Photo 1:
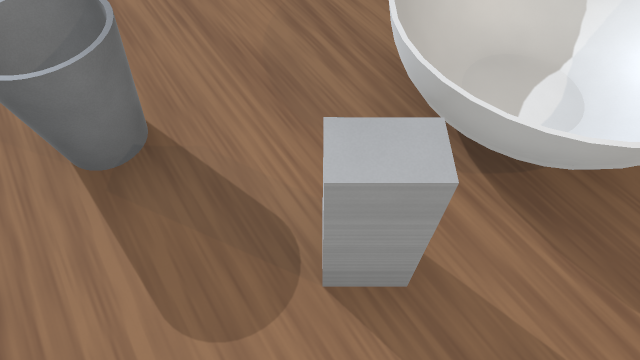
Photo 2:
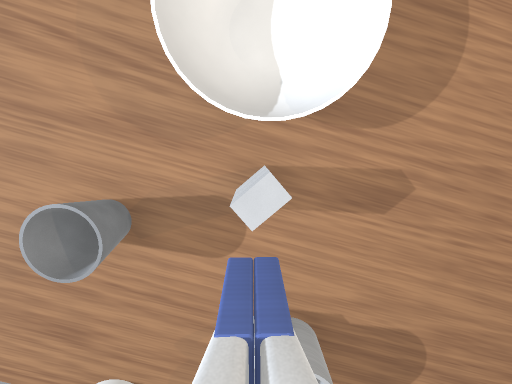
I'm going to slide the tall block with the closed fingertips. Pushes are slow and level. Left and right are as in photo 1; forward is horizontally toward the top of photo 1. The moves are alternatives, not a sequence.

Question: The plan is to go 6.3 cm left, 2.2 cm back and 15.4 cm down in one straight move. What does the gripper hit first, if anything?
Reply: Nothing

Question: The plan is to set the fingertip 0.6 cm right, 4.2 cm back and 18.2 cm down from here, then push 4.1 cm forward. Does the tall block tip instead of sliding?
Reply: No.

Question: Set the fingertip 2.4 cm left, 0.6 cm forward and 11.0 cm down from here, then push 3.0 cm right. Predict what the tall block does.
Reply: It starts to tip over.

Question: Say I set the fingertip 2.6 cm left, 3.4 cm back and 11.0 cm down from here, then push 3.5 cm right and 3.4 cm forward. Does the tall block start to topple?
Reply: Yes

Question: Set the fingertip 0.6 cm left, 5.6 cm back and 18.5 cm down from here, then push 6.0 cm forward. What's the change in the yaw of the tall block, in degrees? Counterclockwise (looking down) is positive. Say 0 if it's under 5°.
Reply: -41

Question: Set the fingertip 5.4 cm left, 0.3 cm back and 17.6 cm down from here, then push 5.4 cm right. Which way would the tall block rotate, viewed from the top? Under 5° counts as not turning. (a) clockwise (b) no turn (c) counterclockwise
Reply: c

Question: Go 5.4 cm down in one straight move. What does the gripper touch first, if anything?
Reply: Nothing

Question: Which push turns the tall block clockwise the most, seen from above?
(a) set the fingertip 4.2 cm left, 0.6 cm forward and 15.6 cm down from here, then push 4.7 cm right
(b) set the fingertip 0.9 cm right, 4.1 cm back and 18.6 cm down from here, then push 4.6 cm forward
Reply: (b)
